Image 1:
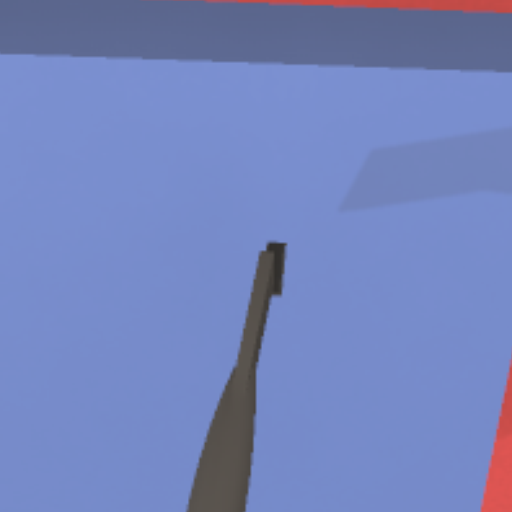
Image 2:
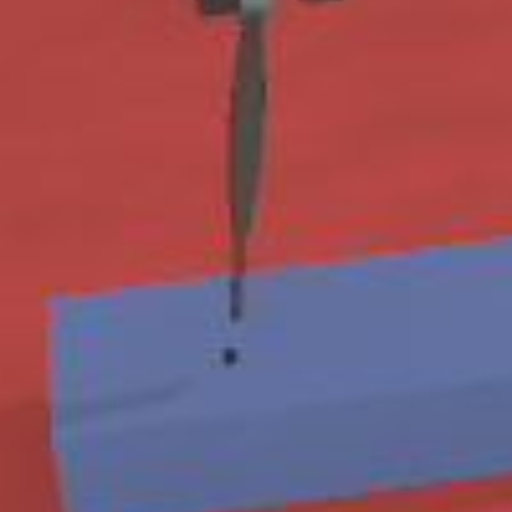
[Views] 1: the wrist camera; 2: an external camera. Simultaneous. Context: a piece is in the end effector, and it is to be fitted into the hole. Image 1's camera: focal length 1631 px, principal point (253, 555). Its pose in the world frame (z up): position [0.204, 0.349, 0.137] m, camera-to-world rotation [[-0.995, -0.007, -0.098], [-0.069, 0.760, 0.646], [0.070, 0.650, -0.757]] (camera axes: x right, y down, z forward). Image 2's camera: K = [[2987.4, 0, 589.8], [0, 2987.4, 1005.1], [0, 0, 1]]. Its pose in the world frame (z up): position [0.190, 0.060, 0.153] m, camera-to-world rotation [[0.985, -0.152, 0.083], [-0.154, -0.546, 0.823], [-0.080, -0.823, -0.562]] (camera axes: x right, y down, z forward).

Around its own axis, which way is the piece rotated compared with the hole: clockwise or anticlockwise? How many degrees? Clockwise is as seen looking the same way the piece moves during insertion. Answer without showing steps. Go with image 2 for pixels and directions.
3 deg anticlockwise
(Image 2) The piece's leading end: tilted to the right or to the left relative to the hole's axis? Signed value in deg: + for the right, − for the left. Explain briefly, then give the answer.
Leading end at (235, 318)
30 mm back along its center line: (249, 71)
If it were straight, that would be at (198, 76)
The difference has a component of 51.9 px to the right
At about 8.3 px/mm, that's 51.9 / 8.3 = 6.3 mm
Its rear end leans asin(6.3 / 30) = 12° that way, so its leading end points to the left
Answer: -12
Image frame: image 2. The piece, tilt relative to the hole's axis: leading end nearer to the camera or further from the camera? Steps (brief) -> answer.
If it were straight, the piece would be seen about 69° from end-on
It's seen about 98° from end-on
Its rear end leans 98 - 69 = 29° further from the camera, so its leading end points nearer to the camera
Answer: Nearer
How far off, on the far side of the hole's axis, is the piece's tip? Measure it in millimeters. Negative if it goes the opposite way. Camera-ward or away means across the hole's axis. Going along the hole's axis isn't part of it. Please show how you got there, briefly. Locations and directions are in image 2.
Image 2: leading end at (235, 318), hole at (230, 356)
Image 1: leading end at (267, 266), hole at (274, 269)
Let g be the gap along the axis, d the offset away from image 2's camera, and s the offset to the right in image 2
s ≈ 1.4 mm
In image 2 it looks 4.5 mm out along the axis: 0.93 g + 0.36 d = 4.5
In image 1 it looks -0.3 mm out along the axis: 0.52 g + 0.84 d - 0.18 s = -0.3
Solving: g = 6.4 mm, d = -4.0 mm
Answer: -4.0
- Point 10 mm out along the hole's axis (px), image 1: (284, 331)
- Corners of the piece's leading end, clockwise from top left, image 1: (260, 249), (274, 251), (274, 283), (260, 281)
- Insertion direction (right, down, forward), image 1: [-0.07, -0.65, 0.76]
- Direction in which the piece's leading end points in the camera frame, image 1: [0.18, -0.91, 0.37]
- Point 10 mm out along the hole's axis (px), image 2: (218, 280)
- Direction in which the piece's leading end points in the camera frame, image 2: [-0.06, 0.99, 0.09]
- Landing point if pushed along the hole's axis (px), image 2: (243, 367)
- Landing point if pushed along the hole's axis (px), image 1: (261, 228)
